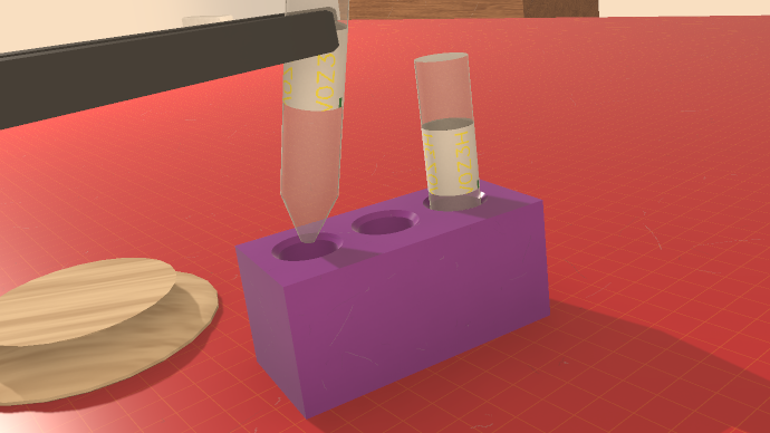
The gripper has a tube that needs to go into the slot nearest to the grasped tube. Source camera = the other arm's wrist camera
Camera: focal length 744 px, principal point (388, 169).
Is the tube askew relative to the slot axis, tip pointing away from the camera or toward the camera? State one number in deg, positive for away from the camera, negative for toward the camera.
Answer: 7
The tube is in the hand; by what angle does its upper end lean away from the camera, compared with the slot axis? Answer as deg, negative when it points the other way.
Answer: -7
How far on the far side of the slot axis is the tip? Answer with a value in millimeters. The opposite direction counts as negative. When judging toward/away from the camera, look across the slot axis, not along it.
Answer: 1.4
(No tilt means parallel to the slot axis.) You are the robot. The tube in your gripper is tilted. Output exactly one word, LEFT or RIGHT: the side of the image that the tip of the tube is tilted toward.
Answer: LEFT
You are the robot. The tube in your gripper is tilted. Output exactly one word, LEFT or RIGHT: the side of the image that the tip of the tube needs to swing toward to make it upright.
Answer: RIGHT
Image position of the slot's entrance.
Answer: (307, 246)
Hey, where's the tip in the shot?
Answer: (307, 240)
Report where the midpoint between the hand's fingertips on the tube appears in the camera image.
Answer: (337, 26)
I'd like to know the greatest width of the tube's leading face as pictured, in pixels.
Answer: 14 px
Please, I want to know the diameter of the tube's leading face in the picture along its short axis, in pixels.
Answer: 6 px
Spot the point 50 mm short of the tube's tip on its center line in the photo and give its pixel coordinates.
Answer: (313, 99)
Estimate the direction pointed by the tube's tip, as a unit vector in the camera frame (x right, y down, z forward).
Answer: [-0.08, 0.93, 0.36]
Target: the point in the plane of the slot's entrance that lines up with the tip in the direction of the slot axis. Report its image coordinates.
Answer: (308, 244)
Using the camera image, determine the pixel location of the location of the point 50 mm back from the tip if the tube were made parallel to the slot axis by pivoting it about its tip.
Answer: (284, 97)
